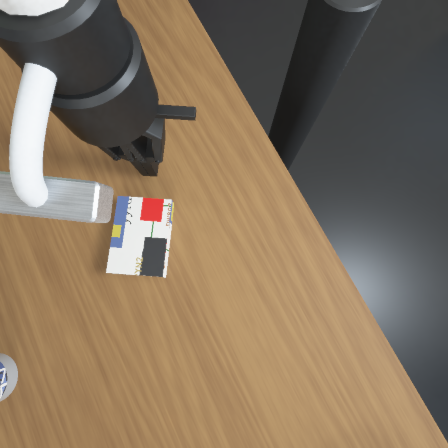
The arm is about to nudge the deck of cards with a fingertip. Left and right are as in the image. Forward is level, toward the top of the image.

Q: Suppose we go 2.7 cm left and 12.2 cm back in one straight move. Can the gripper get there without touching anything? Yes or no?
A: No
